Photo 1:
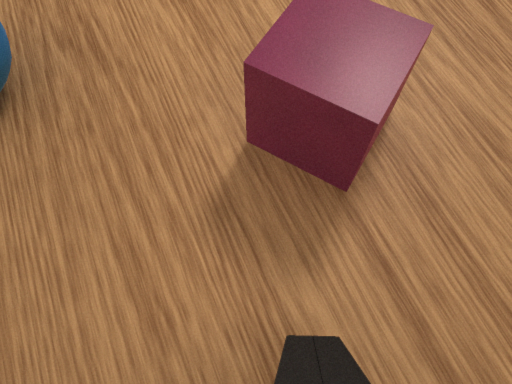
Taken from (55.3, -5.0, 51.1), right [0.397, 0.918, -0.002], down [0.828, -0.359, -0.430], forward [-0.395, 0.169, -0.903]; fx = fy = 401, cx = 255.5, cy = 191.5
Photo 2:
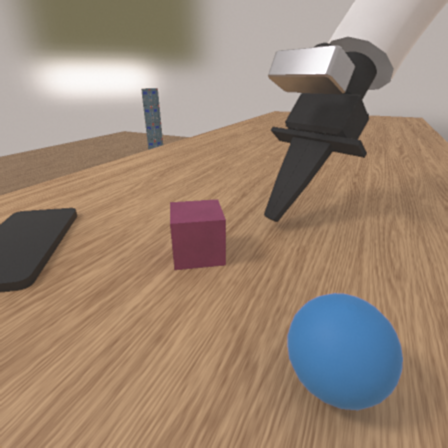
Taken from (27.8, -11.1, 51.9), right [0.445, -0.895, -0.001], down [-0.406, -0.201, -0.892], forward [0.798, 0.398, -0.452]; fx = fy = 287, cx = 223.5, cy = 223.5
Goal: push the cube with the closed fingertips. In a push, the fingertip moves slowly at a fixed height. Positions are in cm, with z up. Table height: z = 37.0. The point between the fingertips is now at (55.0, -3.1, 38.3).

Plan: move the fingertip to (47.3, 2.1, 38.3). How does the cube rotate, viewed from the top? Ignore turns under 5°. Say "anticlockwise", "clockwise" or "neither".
anticlockwise

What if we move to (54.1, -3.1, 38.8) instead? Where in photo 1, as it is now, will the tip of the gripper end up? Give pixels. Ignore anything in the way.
(299, 314)
